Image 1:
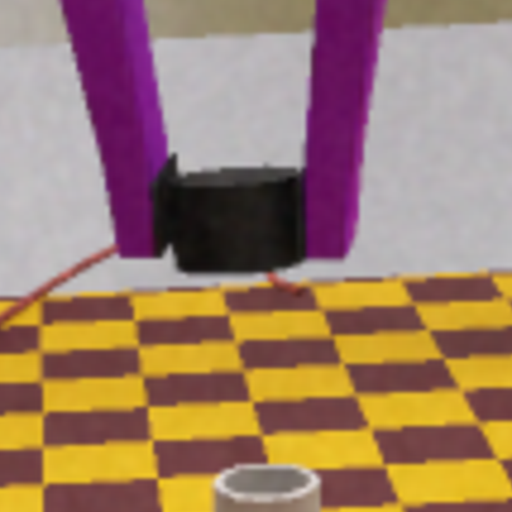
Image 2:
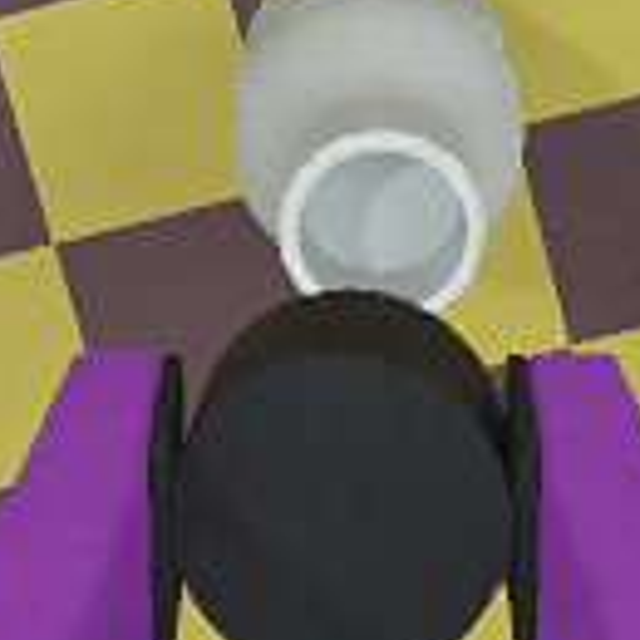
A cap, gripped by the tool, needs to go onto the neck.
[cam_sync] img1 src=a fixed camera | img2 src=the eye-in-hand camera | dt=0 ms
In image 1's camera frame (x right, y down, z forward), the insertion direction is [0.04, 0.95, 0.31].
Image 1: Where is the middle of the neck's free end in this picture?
[266, 480]

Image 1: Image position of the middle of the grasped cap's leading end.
[240, 264]

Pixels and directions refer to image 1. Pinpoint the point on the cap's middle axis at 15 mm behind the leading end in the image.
[235, 187]

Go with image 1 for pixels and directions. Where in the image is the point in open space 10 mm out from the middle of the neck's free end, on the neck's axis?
[264, 433]

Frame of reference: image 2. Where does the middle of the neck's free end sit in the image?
[382, 231]

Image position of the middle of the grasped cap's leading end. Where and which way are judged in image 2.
[350, 440]

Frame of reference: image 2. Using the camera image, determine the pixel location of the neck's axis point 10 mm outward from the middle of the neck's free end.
[383, 266]

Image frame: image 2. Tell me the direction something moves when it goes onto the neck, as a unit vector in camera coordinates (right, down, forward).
[0.00, -0.17, 0.99]

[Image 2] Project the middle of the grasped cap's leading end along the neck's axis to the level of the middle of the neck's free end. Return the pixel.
[349, 249]

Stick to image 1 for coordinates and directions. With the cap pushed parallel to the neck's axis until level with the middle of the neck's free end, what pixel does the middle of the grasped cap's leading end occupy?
[248, 483]

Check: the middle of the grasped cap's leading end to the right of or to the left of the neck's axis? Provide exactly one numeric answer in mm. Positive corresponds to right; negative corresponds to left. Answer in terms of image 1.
-3.7

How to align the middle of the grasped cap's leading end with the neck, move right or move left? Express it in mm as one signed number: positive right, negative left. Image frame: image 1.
3.7

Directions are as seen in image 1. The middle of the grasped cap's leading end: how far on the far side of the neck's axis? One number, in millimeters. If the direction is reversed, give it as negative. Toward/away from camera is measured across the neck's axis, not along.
-1.3

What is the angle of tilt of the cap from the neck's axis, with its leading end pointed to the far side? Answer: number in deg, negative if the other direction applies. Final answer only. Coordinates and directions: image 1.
-5

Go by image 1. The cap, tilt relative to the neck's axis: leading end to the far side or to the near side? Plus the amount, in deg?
near side, 5 degrees

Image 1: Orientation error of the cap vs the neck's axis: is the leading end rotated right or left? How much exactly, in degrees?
right, 2 degrees

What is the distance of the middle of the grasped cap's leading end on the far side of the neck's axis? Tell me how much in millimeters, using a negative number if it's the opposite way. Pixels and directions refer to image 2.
1.9

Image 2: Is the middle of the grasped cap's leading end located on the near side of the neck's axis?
no
